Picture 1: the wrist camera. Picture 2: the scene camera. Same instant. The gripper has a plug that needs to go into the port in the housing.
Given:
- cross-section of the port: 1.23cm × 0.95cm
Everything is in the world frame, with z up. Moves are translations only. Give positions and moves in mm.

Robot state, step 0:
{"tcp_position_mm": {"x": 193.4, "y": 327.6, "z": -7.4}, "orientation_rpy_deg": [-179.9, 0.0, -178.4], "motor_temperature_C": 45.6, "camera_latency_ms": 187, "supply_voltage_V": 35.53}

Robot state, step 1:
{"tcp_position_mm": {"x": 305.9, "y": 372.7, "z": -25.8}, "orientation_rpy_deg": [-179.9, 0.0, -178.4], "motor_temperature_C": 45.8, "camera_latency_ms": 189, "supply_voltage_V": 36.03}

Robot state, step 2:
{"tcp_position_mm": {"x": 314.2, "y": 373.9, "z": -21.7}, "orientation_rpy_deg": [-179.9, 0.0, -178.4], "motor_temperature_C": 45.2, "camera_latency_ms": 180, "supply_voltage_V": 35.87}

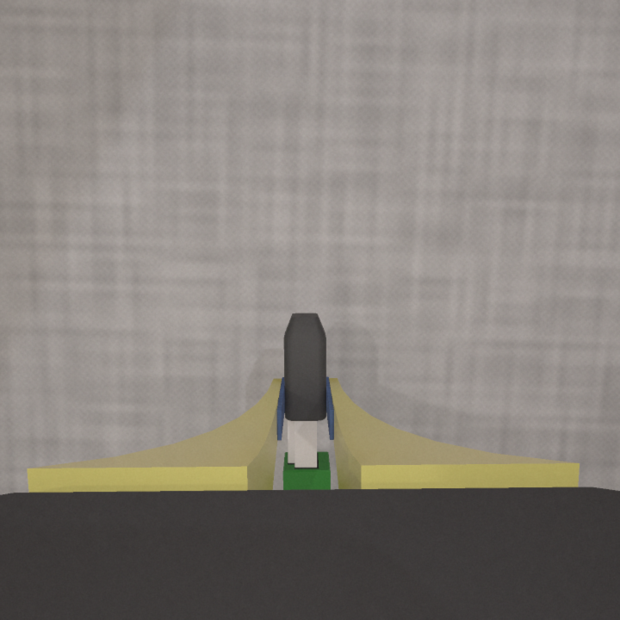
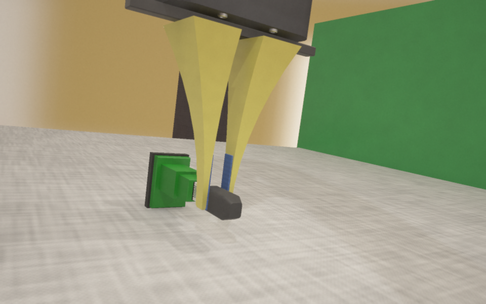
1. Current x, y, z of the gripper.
{"x": 314.2, "y": 373.9, "z": -21.7}

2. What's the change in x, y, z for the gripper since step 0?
{"x": 120.8, "y": 46.3, "z": -14.3}

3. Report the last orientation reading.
[-179.9, 0.0, -178.4]
